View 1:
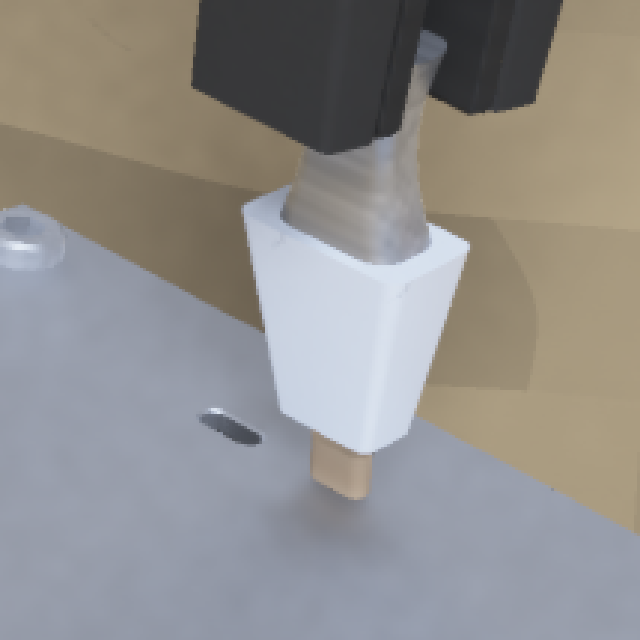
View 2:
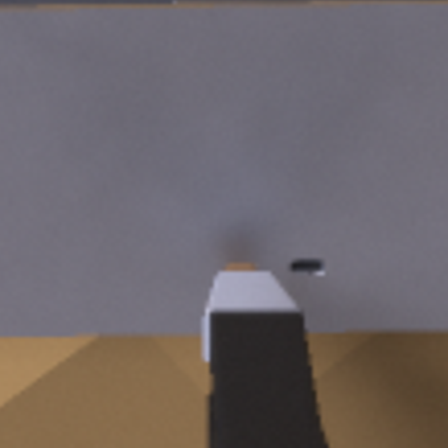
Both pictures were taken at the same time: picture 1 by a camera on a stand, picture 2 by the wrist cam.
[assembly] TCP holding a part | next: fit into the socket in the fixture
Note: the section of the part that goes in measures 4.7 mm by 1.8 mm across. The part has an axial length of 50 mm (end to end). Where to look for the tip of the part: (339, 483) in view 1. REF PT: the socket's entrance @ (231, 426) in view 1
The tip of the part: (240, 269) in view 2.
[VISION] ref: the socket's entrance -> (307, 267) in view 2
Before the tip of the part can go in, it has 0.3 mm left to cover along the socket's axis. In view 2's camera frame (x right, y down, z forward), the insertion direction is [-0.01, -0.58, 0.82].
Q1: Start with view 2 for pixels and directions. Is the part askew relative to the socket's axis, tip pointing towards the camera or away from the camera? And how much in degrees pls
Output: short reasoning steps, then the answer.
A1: If it were straight, the part would be seen about 34° from end-on
It's seen about 29° from end-on
Its rear end leans 34 - 29 = 5° towards the camera, so its tip points away from the camera
Answer: away, 5 deg
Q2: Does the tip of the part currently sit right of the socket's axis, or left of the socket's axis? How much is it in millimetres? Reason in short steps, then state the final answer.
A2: Tip at (240, 269), socket at (307, 267)
Gap along the axis ≈ 0.3 mm
Pushed straight in, it lands at (240, 268)
Its miss has a component of 66.8 px left
Scale that way ≈ 6.95 px/mm
Offset = 66.8 / 6.95 = 9.6 mm
Answer: left, 9.6 mm
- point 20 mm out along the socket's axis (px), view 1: (266, 152)
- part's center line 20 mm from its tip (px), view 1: (356, 212)
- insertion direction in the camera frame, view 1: [-0.13, 0.83, 0.53]
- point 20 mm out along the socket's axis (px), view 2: (324, 351)
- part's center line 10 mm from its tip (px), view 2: (247, 303)
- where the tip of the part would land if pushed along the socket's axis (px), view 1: (339, 487)
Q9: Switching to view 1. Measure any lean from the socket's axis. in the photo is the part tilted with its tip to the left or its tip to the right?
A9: right
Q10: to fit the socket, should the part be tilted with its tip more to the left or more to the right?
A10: left
